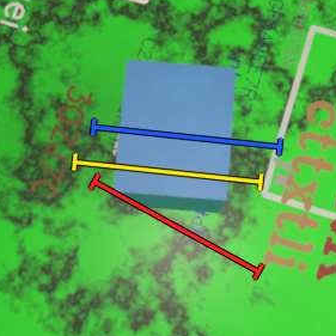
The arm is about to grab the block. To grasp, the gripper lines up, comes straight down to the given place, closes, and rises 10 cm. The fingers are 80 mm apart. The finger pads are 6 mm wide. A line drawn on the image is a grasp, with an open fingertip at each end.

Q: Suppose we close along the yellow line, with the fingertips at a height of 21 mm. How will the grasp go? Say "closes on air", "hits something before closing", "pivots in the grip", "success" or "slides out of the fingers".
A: success
